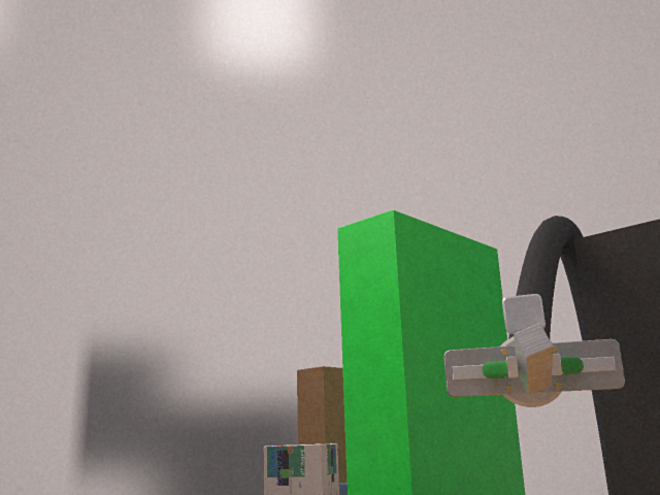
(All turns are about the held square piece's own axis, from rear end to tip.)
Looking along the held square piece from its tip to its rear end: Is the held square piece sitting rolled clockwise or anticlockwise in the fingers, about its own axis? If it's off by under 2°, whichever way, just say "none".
anticlockwise
